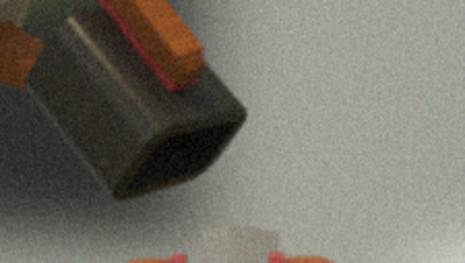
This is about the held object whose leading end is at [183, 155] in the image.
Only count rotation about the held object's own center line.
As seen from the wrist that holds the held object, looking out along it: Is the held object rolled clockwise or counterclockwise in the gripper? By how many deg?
Counterclockwise, 14°
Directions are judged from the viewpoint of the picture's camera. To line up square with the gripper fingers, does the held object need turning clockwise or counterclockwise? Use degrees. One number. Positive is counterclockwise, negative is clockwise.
14
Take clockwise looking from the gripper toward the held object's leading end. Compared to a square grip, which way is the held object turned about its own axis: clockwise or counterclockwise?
Counterclockwise
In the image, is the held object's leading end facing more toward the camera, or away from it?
Toward
